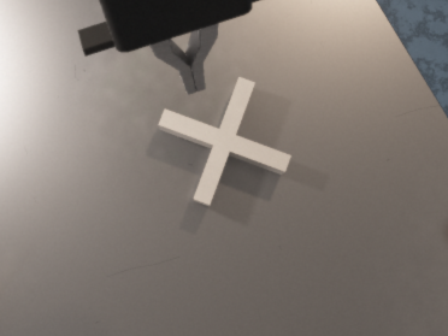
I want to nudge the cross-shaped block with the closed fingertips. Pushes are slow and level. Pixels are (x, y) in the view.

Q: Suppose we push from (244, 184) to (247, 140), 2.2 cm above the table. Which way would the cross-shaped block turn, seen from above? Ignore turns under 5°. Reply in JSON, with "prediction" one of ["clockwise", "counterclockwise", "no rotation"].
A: {"prediction": "counterclockwise"}
